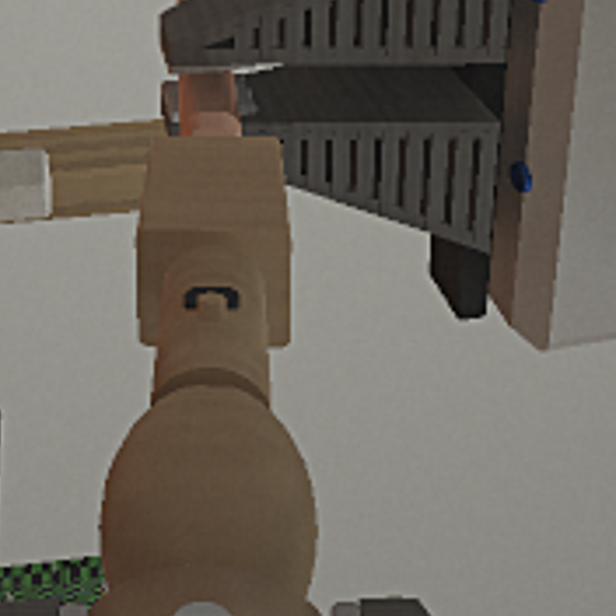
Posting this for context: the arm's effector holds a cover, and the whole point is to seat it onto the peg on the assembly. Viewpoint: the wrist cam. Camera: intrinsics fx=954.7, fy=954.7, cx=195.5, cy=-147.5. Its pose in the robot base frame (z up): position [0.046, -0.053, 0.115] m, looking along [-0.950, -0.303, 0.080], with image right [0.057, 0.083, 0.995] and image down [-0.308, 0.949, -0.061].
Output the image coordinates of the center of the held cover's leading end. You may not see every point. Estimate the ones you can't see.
[216, 185]
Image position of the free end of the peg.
[211, 137]
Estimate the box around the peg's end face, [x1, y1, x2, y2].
[191, 127, 230, 147]
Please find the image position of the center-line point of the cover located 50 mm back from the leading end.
[208, 503]
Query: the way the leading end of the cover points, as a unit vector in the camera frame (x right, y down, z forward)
[0.03, -0.19, 0.98]
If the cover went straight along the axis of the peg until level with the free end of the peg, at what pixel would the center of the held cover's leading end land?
[212, 137]
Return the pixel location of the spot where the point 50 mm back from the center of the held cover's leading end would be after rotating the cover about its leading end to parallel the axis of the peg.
[244, 540]
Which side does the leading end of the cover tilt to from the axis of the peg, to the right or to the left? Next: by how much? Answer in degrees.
right, 3 degrees
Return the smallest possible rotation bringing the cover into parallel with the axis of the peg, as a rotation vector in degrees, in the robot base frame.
[2, -3, 4]
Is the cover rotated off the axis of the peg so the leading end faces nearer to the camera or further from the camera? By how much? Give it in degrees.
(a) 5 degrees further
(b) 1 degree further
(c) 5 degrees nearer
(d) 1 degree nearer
a
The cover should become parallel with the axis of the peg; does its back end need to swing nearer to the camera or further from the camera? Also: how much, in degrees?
further, 5 degrees
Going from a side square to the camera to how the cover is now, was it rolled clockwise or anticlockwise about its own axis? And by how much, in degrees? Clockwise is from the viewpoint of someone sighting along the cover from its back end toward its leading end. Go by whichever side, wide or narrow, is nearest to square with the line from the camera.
anticlockwise, 2 degrees
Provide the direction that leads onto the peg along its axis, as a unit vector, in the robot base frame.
[-0.84, -0.54, 0.07]
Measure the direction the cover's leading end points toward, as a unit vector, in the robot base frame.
[-0.87, -0.47, 0.12]
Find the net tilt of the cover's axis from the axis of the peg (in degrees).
6 degrees
